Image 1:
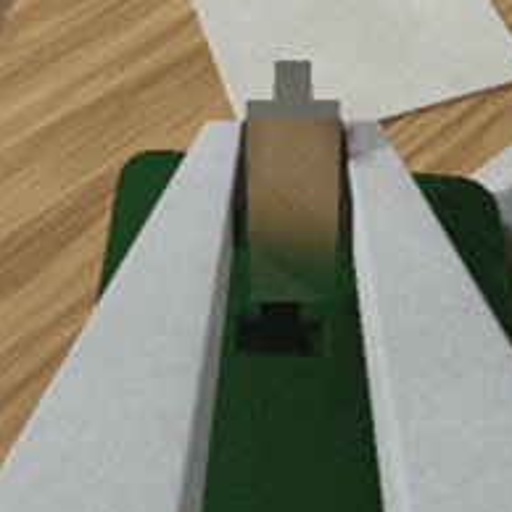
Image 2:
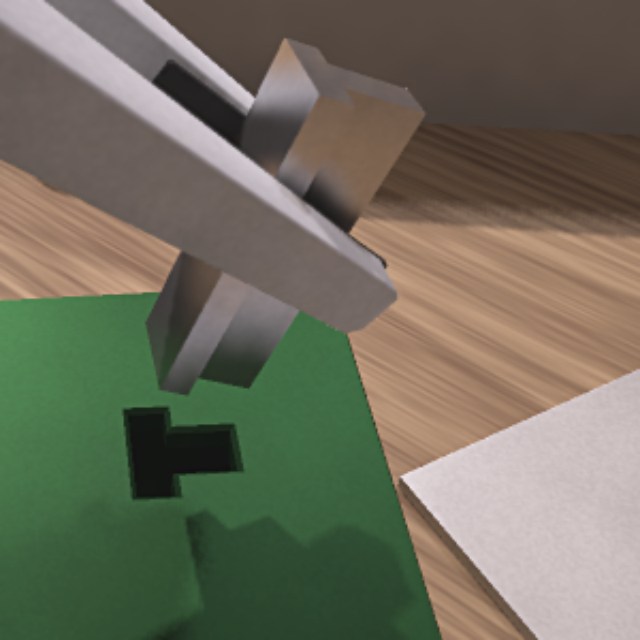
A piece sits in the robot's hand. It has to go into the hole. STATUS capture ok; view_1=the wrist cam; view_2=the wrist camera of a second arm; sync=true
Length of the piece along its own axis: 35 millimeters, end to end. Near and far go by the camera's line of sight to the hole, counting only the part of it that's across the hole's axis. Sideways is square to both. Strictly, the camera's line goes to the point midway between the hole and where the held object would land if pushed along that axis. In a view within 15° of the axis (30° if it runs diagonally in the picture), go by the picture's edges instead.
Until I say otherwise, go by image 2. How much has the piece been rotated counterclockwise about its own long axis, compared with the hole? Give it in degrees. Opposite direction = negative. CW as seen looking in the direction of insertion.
0
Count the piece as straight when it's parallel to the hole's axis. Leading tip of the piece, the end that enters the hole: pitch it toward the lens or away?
Away
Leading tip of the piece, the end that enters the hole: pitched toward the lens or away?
Toward the lens
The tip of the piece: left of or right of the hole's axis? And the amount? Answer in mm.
right, 0.2 mm
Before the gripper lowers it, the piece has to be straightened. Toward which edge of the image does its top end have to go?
Left
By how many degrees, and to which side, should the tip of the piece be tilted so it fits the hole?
17° to the right
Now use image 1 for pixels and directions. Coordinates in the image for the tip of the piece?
(292, 268)
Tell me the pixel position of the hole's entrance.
(283, 307)
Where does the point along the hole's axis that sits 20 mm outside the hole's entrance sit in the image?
(301, 263)
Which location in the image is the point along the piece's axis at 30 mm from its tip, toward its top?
(292, 115)
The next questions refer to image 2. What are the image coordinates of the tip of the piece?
(199, 365)
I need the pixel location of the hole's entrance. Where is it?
(183, 450)
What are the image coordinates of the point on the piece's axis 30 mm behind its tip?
(332, 131)
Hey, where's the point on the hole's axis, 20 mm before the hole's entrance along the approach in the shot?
(199, 350)
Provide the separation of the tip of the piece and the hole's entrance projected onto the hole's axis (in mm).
16.5 mm
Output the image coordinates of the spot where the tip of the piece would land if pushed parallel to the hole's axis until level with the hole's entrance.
(185, 445)
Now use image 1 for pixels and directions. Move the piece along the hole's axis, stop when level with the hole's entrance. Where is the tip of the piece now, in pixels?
(278, 304)
